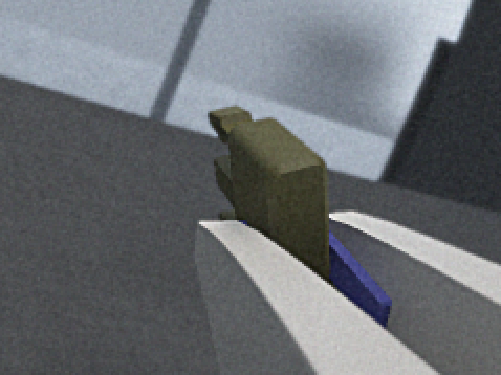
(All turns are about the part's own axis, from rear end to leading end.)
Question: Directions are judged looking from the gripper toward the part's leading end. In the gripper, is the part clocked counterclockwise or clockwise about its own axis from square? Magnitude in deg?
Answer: 11 degrees counterclockwise

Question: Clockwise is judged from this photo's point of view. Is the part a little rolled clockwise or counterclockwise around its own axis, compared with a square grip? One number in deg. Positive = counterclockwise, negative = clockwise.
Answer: 11

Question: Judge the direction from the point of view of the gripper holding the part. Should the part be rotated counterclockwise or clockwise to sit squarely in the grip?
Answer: clockwise

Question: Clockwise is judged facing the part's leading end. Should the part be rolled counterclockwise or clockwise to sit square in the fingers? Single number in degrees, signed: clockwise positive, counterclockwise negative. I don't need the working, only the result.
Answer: -11
